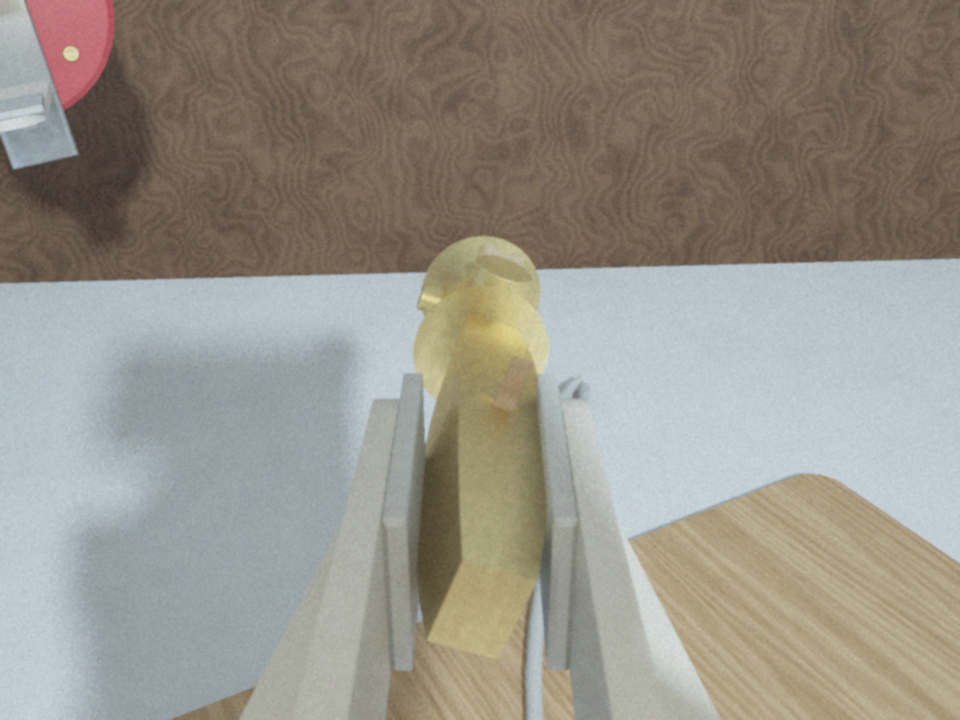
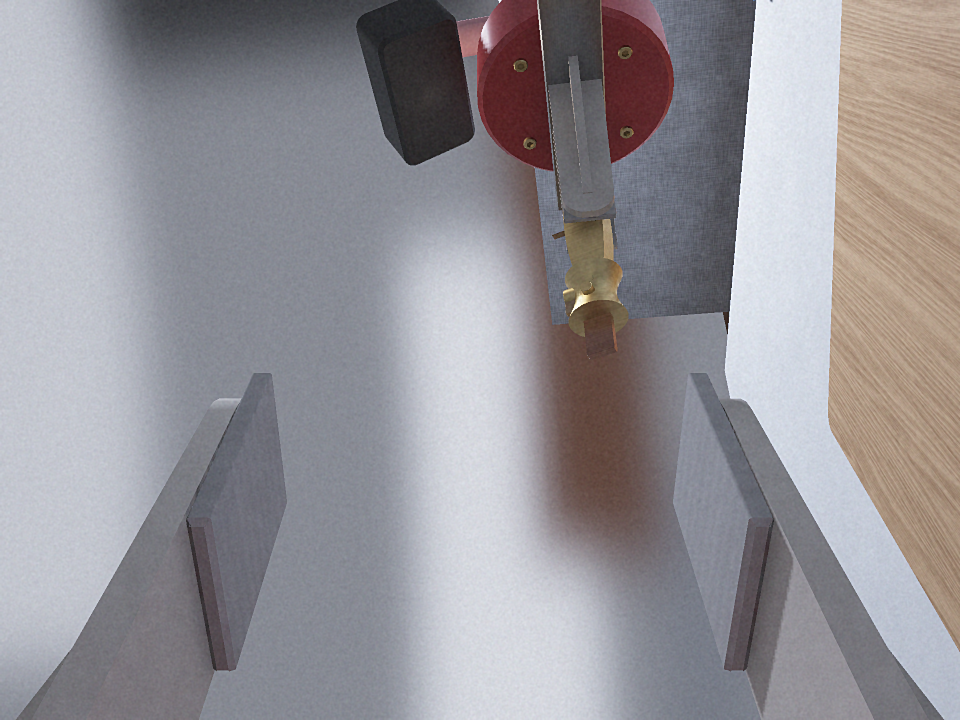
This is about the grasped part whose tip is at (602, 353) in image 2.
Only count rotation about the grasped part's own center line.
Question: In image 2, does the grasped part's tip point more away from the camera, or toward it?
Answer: Toward
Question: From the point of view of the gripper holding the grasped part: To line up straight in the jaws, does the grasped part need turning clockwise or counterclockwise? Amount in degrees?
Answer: 20° counterclockwise
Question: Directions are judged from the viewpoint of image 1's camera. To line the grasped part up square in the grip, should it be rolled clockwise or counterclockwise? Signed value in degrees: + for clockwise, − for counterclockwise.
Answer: -20
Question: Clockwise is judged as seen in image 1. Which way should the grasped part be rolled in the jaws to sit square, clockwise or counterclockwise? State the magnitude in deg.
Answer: 20° counterclockwise
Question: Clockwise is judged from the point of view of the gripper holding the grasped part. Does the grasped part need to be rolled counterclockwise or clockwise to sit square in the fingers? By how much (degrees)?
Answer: 20° counterclockwise
